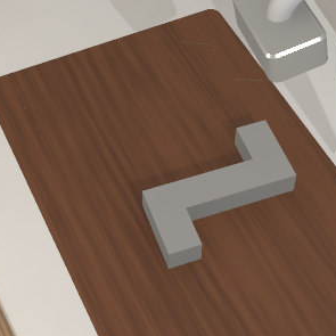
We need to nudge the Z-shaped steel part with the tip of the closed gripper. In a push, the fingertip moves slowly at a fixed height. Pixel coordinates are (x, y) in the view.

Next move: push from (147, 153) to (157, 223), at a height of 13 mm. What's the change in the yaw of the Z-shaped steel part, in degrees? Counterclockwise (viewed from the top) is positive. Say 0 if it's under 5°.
22
